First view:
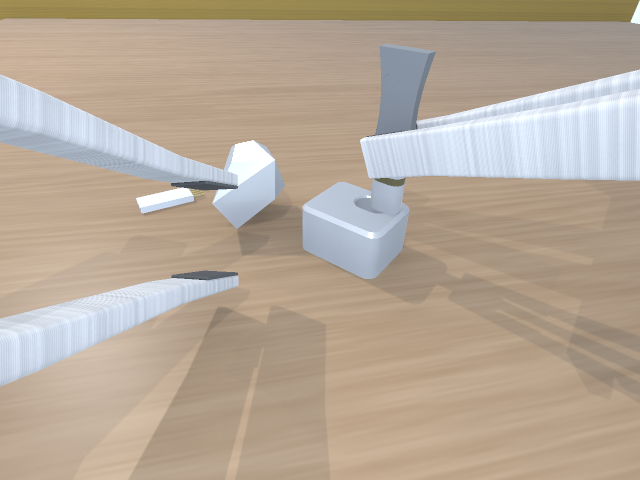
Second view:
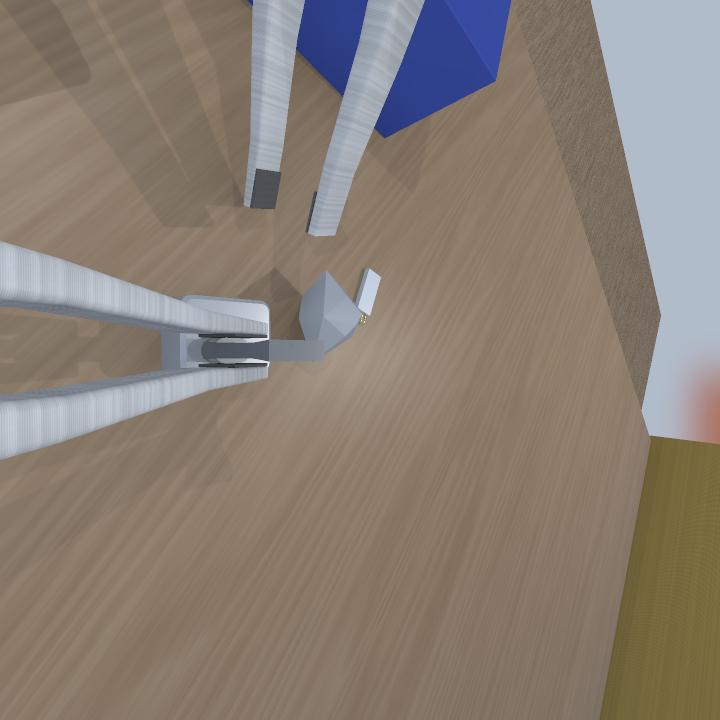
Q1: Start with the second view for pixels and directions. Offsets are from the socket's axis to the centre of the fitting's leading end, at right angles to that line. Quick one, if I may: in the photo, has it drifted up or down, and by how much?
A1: Down, 1 mm
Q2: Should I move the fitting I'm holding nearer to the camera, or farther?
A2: I should move it farther.
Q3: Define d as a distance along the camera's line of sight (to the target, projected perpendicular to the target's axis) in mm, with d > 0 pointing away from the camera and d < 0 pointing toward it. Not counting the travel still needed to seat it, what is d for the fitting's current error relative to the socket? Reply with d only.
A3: -6
